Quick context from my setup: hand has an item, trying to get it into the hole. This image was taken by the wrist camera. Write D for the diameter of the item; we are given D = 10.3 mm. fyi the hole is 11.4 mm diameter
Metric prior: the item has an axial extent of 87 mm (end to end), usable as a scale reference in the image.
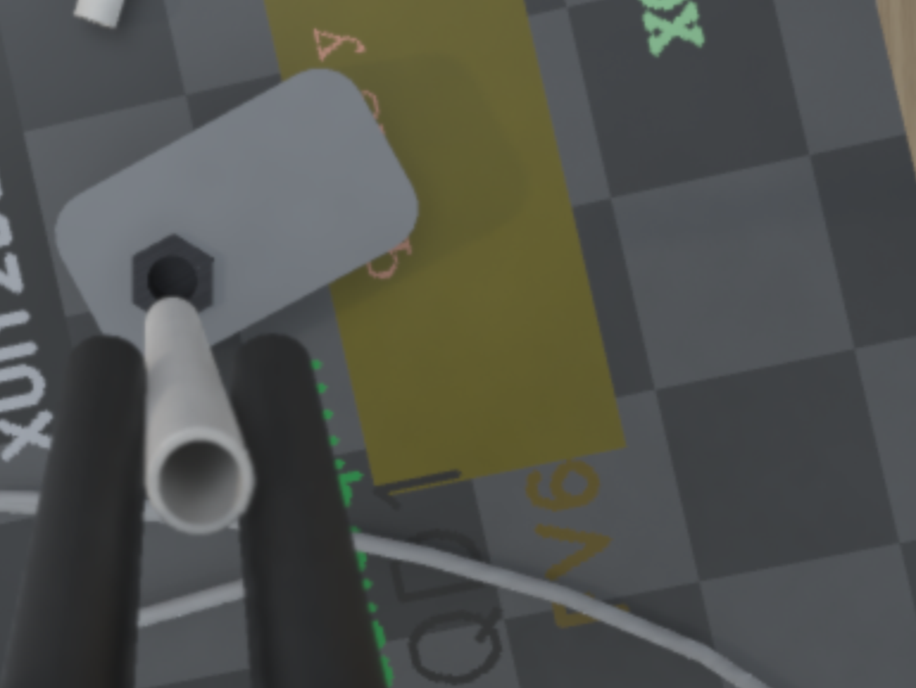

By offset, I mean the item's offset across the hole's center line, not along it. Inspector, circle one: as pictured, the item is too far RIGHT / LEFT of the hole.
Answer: Right

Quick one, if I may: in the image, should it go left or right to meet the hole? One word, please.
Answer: left

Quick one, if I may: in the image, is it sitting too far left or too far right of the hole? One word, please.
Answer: right

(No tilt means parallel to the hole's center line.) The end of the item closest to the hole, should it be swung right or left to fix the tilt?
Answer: It should be swung right.

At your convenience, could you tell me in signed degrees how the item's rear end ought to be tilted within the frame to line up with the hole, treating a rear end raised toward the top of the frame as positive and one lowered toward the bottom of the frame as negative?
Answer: -2°

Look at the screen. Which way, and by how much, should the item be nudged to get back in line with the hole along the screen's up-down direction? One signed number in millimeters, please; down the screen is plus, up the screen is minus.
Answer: -2.2 mm

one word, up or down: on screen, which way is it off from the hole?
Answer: down

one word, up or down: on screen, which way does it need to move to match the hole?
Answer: up
